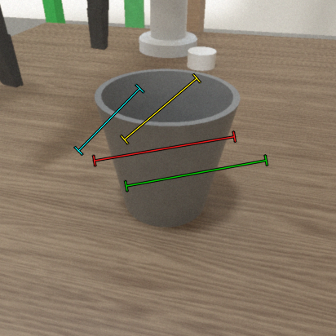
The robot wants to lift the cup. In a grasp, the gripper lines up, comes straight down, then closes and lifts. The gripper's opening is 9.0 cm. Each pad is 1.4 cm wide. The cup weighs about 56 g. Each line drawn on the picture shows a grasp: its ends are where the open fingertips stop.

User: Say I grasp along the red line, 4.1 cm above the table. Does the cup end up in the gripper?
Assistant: Yes.
